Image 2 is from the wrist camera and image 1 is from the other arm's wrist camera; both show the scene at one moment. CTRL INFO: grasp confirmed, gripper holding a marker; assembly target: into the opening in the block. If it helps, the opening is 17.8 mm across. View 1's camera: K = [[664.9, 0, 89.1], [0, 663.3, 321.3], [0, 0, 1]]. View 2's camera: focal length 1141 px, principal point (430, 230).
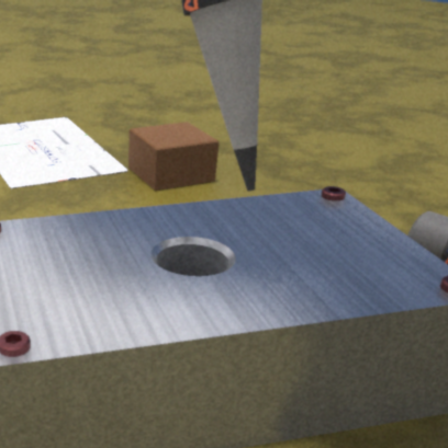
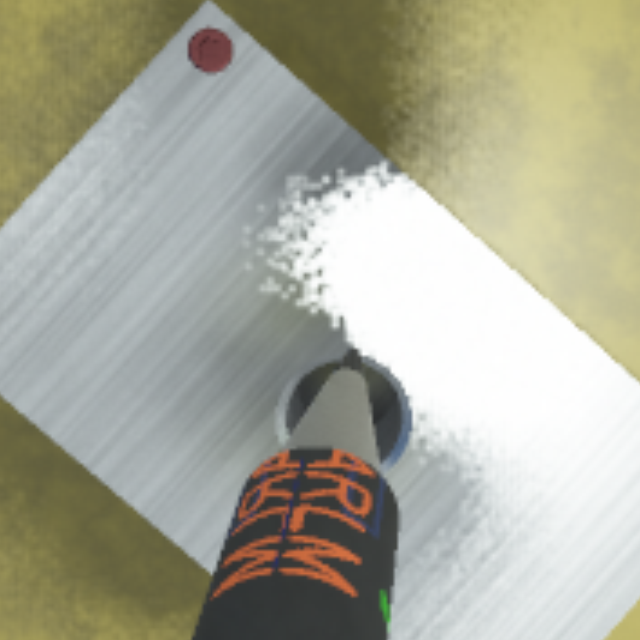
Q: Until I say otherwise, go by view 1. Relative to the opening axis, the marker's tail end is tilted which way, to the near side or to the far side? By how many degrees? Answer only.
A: 13° to the far side
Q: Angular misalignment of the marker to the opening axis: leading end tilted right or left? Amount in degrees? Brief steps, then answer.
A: Leading end at (251, 190)
30 mm back along its center line: (230, 43)
If it were straight, that would be at (271, 42)
The difference has a component of 39.6 px left
At about 5.21 px/mm, that's 39.6 / 5.21 = 7.6 mm
Its tail end leans asin(7.6 / 30) = 15° that way, so its leading end points right
So: 15° right
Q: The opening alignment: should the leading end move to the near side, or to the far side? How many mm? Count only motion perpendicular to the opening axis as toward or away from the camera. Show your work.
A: Leading end at (251, 190), opening at (192, 255)
Gap along the axis ≈ 20.6 mm
Pushed straight in, it lands at (240, 273)
Its miss has a component of 13.6 px to the near side
Scale that way ≈ 1.99 px/mm
Offset = 13.6 / 1.99 = 6.8 mm
So: 6.8 mm to the far side
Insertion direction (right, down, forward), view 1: [0.01, 0.83, 0.55]
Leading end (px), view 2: (353, 352)
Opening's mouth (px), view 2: (344, 420)
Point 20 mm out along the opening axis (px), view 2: (342, 450)
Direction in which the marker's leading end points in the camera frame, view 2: [0.03, -0.35, 0.94]
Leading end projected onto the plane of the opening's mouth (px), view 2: (354, 333)
